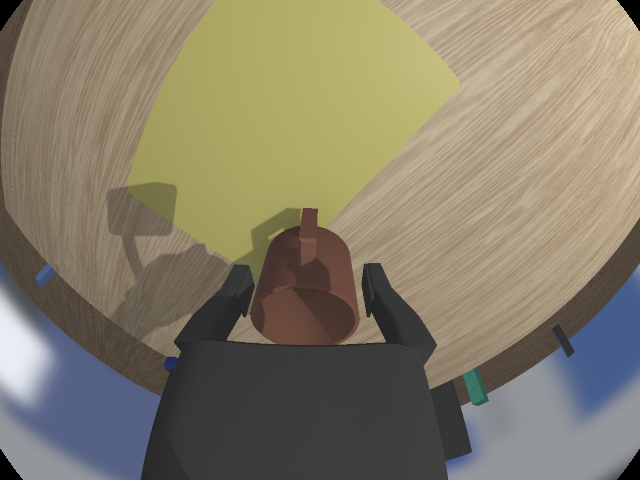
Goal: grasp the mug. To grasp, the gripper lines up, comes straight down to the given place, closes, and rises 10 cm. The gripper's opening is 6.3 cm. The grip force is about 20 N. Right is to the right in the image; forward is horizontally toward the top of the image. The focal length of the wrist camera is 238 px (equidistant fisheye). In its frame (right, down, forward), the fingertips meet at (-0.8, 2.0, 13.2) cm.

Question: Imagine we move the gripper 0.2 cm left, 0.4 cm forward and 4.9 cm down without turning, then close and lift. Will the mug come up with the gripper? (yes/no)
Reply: yes

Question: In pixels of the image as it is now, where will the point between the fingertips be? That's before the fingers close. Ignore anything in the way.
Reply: (307, 225)

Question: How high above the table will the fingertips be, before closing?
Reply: 4.4 cm

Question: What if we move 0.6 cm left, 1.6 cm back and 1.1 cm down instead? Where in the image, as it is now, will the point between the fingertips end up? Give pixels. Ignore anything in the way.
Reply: (298, 282)

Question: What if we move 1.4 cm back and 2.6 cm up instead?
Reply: (304, 327)
